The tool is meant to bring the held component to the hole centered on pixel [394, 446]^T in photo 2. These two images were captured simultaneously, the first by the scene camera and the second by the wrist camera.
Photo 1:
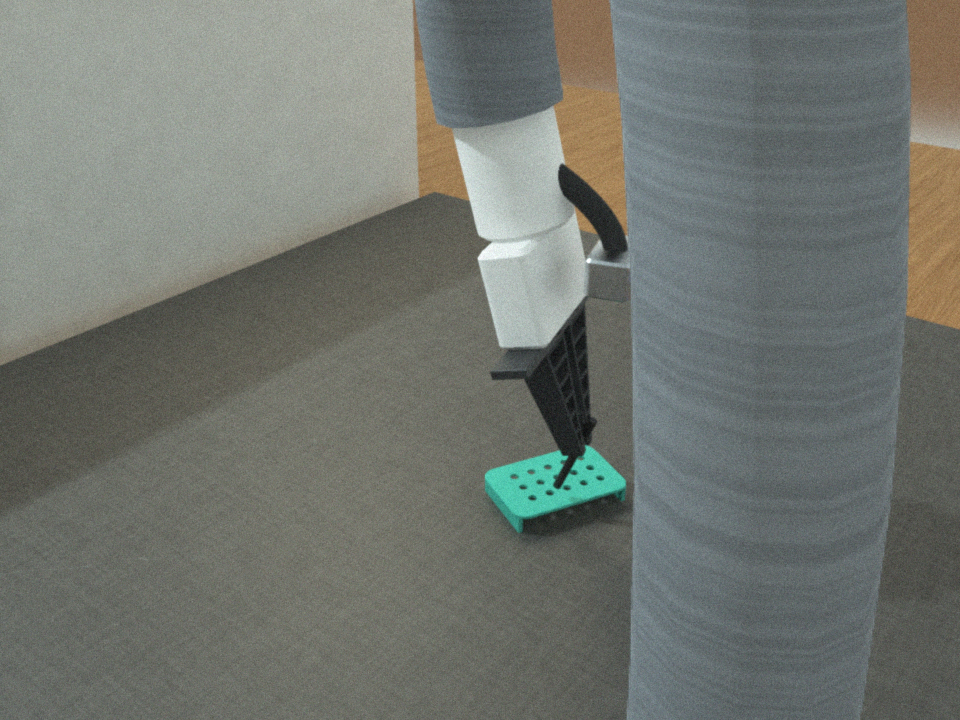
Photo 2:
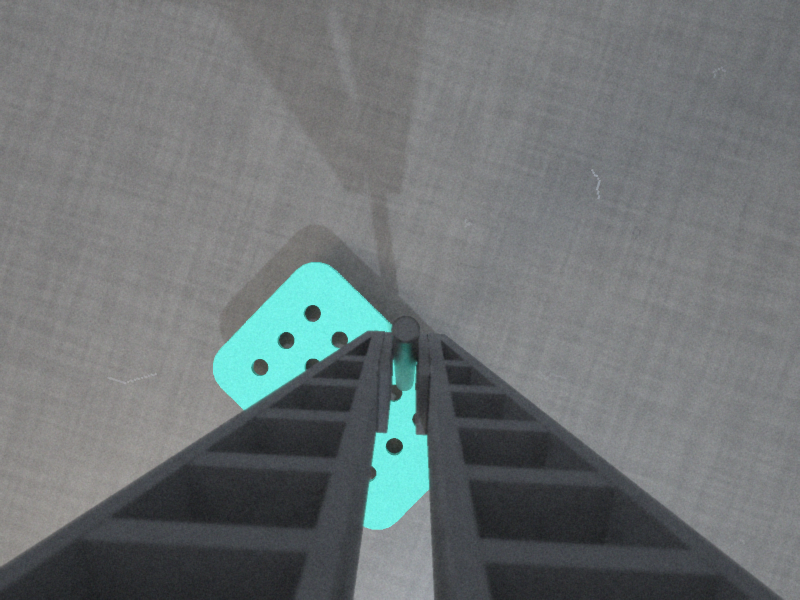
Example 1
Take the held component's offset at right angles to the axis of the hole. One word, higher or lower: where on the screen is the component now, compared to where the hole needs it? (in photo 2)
higher

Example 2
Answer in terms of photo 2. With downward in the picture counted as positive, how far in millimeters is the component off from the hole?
-24.1 mm

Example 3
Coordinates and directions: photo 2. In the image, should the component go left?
Yes

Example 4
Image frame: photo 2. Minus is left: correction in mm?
-3.7 mm

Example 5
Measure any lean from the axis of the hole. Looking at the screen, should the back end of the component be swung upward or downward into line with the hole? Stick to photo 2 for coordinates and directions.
downward

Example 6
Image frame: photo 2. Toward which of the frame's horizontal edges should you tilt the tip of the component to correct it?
Toward the top edge

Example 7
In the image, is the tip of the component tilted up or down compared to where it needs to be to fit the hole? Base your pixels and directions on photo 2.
down
